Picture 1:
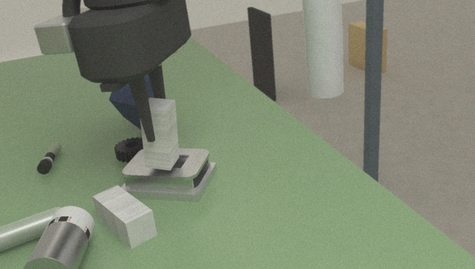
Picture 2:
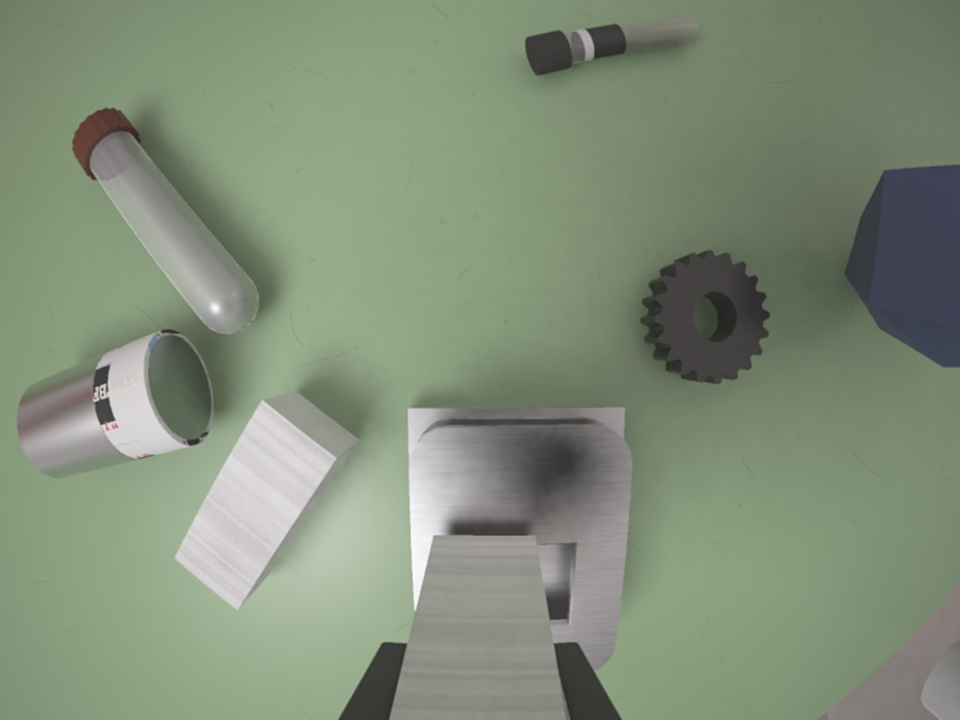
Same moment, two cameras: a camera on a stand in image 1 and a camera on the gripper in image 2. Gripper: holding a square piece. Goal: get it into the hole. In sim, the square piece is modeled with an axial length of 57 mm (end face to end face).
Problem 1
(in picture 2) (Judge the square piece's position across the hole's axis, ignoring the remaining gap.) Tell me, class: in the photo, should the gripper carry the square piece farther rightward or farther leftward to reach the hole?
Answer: It should carry it farther rightward.
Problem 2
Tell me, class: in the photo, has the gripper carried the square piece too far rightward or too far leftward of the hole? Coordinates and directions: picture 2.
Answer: It has carried it too far leftward.
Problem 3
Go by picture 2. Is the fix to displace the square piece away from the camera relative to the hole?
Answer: Yes
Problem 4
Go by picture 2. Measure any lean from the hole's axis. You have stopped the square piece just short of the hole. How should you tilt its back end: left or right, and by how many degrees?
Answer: Right, 1.9°
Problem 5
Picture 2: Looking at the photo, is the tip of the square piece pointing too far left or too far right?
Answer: It's pointing too far right.
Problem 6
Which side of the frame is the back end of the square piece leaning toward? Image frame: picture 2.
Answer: Left
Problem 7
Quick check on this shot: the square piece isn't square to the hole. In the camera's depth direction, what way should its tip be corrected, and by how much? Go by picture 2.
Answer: Away from the camera, 5.5°
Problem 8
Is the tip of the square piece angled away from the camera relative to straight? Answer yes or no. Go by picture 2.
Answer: no
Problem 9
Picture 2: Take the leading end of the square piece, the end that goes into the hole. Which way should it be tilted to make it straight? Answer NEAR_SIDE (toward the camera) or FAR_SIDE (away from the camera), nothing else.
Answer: FAR_SIDE
